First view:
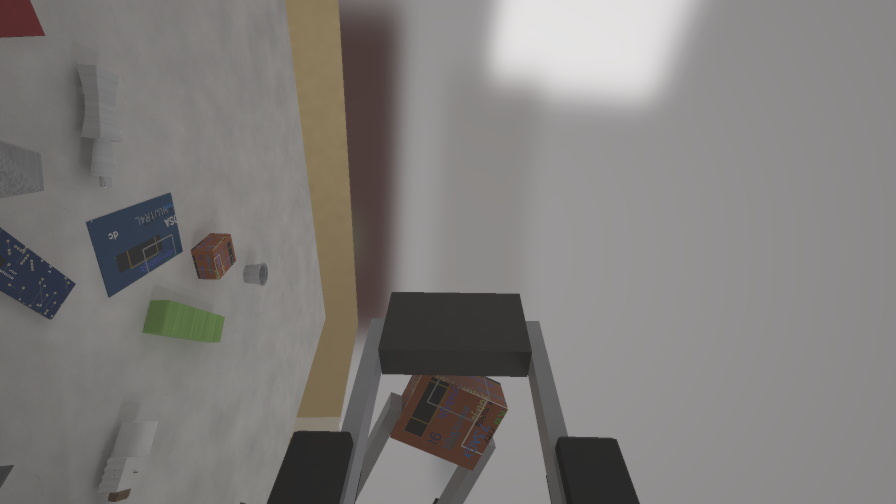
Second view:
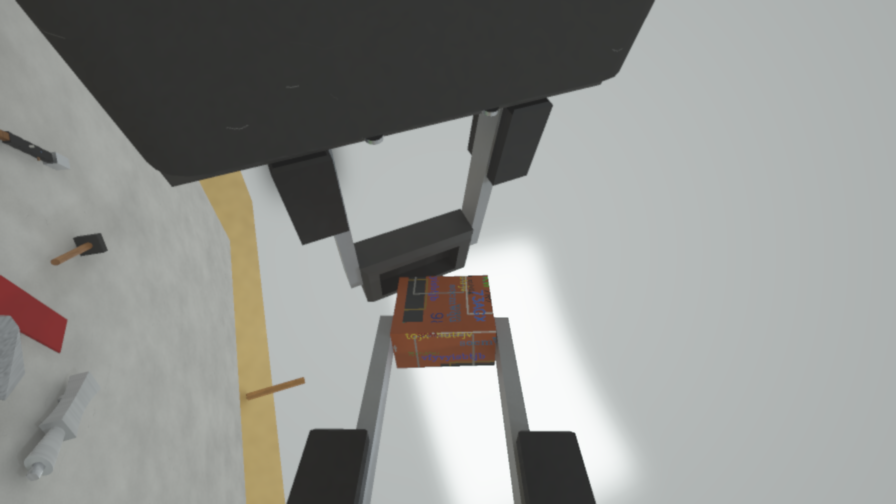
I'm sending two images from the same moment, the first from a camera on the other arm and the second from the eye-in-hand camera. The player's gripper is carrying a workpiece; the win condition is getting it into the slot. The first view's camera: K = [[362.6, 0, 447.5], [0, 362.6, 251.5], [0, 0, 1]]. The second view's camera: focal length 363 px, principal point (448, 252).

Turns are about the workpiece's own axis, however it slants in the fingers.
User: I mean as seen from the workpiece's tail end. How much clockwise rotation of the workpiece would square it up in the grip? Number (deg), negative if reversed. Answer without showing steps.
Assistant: 3
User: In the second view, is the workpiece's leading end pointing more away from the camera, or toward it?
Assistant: Away
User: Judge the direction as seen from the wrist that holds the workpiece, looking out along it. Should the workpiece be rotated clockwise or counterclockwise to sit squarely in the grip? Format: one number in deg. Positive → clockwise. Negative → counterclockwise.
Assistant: 3
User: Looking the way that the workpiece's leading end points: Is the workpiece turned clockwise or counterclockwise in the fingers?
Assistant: Counterclockwise
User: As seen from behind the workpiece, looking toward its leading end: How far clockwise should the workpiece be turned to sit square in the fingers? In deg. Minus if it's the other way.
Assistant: 3
